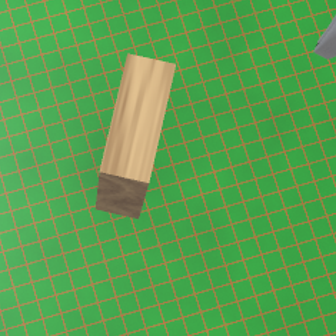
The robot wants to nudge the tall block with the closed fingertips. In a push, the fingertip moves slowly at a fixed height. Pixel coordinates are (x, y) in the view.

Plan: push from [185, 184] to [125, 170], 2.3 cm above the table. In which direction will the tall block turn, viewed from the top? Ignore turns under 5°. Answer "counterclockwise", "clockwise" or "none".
clockwise
